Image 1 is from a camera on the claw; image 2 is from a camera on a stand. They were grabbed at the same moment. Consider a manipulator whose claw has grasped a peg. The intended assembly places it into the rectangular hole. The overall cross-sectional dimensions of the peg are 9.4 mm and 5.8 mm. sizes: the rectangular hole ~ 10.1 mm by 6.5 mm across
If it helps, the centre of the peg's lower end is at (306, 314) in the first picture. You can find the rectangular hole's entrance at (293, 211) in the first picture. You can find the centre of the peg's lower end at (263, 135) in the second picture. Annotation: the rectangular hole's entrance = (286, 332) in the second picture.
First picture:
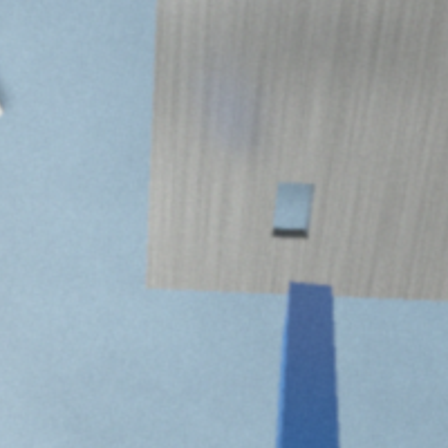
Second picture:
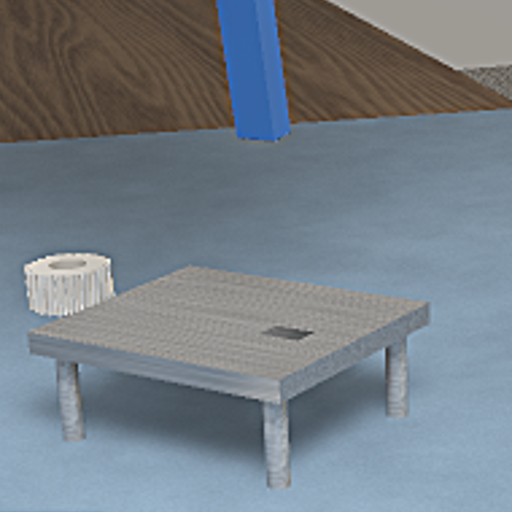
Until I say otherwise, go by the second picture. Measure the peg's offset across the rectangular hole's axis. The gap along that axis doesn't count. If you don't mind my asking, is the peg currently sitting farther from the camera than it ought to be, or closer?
closer
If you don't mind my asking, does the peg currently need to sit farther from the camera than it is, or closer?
farther
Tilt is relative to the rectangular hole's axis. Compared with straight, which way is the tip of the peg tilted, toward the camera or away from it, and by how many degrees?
Away from the camera, 6°
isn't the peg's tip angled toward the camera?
no
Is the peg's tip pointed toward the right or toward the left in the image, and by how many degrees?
Toward the right, 5°
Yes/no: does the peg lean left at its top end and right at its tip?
yes
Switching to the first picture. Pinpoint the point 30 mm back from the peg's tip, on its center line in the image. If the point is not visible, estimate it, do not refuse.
(305, 432)
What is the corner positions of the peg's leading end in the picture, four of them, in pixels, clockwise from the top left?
(289, 280), (332, 284), (323, 346), (281, 342)
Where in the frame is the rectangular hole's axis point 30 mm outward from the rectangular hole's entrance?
(317, 281)
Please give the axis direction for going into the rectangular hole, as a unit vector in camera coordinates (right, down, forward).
[-0.02, -0.53, 0.85]
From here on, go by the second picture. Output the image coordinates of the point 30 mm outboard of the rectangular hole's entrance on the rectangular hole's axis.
(279, 193)
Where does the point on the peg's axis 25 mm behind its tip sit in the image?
(246, 11)
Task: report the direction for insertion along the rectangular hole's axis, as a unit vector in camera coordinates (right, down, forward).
[0.05, 0.91, 0.42]
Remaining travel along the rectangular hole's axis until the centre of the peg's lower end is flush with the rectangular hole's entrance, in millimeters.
42.5 mm
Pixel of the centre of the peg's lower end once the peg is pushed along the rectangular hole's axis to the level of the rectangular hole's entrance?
(275, 336)
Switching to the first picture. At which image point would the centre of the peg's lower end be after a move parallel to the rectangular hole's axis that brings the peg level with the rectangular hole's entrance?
(274, 206)
